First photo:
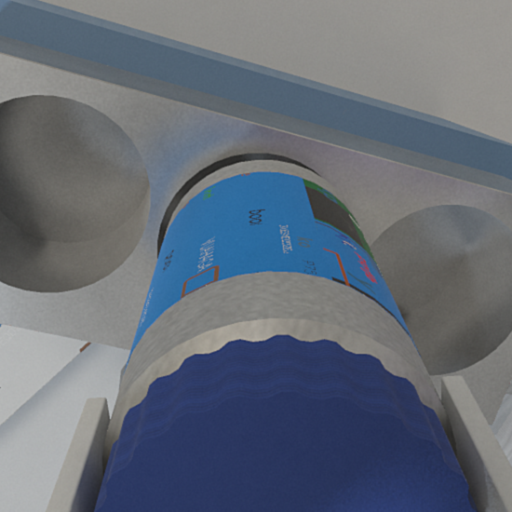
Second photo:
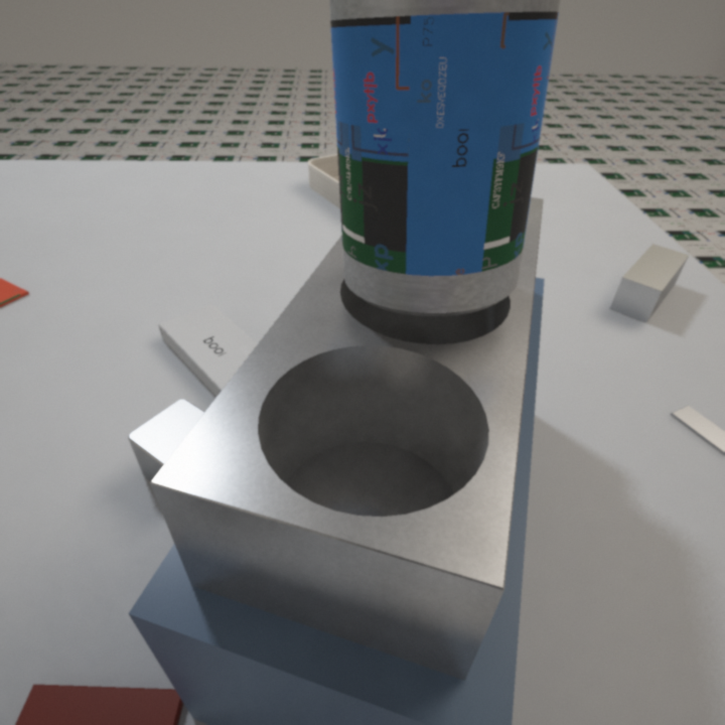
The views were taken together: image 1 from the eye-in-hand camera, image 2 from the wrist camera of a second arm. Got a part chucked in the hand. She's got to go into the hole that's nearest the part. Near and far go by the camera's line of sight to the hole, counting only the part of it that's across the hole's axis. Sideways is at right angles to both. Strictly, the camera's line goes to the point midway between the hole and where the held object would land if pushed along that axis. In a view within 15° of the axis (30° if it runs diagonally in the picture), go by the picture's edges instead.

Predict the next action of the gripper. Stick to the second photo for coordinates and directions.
Tilt the part's tail end 4.2° to the right and 6.5° nearer to the camera, pivoting on its leading end. Shift the part 1 mm to the left and 1 mm further from the camera. Then slide it straight in.
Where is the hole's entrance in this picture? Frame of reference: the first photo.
[254, 247]
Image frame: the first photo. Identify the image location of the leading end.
[262, 251]
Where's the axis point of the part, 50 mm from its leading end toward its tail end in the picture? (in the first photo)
[270, 362]
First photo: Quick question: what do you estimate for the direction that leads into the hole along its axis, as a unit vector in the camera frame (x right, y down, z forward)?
[-0.11, -0.24, 0.96]
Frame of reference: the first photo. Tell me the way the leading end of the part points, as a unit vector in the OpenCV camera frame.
[0.01, -0.30, 0.96]
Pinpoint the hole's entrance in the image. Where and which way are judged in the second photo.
[424, 292]
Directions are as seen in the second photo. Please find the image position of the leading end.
[429, 279]
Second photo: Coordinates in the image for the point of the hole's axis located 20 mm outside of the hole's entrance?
[432, 231]
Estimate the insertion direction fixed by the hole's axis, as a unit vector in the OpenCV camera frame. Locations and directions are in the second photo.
[-0.02, 0.76, 0.65]
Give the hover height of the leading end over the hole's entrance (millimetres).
5 mm
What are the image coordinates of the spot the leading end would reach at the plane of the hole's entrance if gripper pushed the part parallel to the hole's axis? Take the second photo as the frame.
[427, 294]
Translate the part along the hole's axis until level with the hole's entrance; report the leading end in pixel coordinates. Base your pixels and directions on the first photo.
[259, 244]
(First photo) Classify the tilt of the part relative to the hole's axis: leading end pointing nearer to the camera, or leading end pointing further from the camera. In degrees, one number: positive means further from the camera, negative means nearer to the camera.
-0.3
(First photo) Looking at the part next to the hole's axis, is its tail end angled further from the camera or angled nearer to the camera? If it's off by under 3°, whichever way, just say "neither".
neither
